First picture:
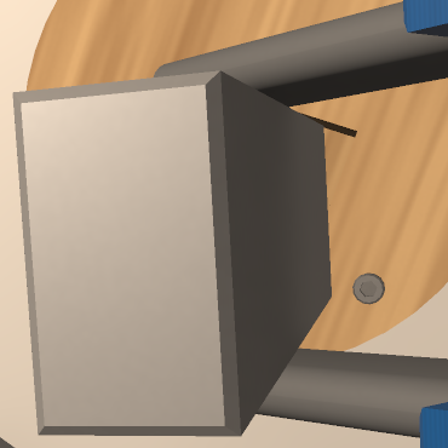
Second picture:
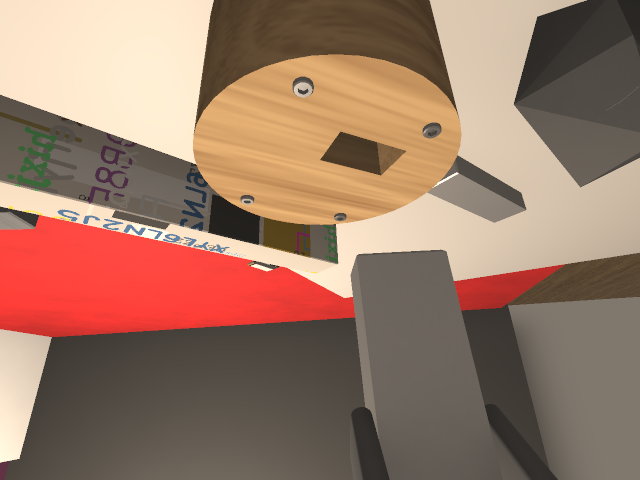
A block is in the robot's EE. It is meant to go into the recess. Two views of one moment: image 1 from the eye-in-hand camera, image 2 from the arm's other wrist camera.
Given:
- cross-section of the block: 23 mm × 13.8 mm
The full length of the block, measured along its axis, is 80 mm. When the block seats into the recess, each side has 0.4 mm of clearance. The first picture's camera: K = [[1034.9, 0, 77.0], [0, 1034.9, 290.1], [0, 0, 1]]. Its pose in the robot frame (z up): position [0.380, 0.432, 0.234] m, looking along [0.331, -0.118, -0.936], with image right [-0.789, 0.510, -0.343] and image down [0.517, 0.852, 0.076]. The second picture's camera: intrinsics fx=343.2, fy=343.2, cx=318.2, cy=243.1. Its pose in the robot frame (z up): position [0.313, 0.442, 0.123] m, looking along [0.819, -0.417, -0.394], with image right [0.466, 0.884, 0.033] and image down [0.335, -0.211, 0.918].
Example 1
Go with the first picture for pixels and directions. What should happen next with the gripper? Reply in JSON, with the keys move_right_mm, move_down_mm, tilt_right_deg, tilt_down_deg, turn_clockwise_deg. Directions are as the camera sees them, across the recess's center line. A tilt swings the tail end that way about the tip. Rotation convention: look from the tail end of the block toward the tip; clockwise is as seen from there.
{"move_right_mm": -3.5, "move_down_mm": -5.0, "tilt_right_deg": -2, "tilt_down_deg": -2, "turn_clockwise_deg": 23}
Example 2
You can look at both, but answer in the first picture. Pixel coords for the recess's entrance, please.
(292, 184)
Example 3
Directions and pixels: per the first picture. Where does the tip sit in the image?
(277, 214)
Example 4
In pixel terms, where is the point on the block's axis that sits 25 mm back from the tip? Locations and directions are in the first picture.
(250, 223)
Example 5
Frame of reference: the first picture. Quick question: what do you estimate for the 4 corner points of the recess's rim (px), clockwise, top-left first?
(276, 105), (357, 131), (308, 263), (229, 234)
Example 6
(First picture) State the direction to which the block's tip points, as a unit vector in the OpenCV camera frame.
[0.31, -0.11, 0.95]
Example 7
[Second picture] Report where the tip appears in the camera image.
(395, 260)
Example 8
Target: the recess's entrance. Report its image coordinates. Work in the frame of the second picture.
(362, 155)
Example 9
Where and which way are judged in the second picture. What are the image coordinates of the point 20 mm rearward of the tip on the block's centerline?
(408, 336)
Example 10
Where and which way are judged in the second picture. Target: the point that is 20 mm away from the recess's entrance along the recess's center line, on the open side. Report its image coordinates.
(368, 210)
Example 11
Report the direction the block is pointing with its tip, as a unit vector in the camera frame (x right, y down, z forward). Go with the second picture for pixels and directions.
[-0.07, -0.90, 0.43]
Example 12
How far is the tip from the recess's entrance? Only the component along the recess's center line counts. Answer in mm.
37 mm
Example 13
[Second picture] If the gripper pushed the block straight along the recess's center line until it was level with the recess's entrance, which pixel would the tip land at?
(380, 148)
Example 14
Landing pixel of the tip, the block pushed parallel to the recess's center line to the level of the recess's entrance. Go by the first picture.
(312, 213)
